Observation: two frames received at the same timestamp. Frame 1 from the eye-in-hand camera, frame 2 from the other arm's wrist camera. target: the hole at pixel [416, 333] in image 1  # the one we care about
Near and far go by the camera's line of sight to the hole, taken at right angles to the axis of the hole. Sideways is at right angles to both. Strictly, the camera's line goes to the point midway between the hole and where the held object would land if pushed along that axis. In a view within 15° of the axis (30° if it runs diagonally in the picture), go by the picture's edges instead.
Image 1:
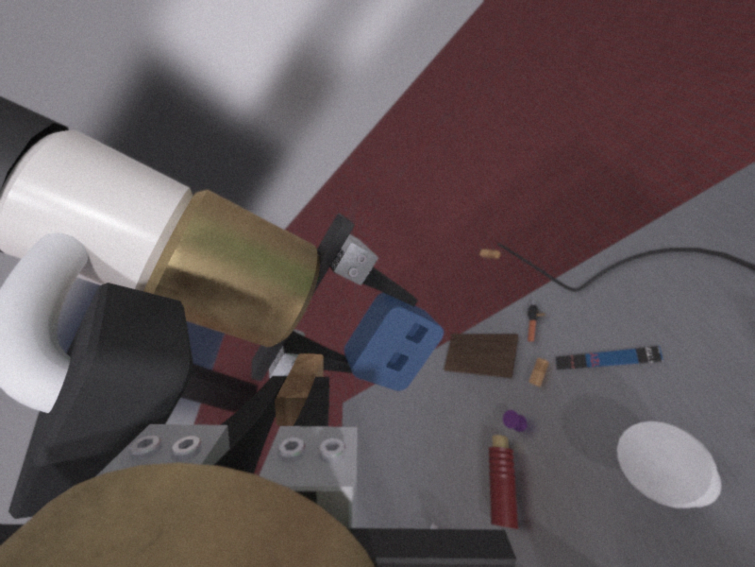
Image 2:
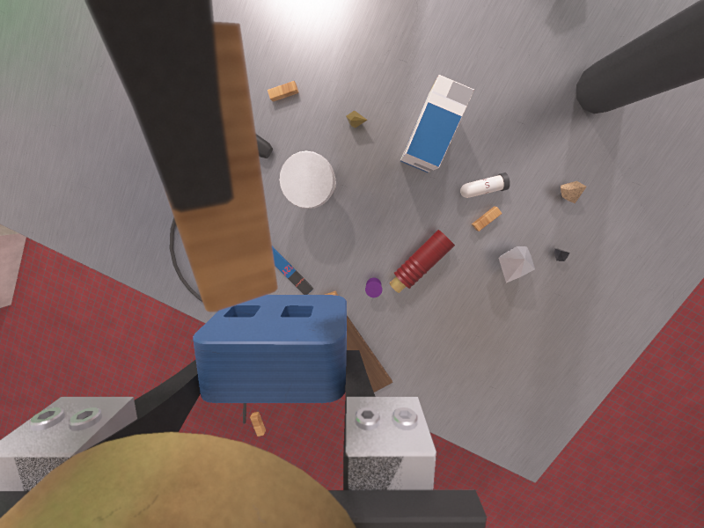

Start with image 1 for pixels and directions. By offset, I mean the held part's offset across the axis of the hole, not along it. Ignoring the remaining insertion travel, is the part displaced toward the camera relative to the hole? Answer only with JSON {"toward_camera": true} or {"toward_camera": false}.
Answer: {"toward_camera": true}

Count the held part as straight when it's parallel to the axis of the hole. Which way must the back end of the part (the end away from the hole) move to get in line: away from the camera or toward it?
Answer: Away from the camera

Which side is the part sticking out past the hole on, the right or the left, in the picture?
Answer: left

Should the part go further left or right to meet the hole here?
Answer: right

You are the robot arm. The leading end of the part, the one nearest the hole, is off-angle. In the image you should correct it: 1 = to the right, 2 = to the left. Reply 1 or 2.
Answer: 2

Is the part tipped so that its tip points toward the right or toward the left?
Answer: Its tip points toward the right.

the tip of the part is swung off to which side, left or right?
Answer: right

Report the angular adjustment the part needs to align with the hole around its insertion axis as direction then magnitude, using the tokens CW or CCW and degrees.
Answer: CW 31
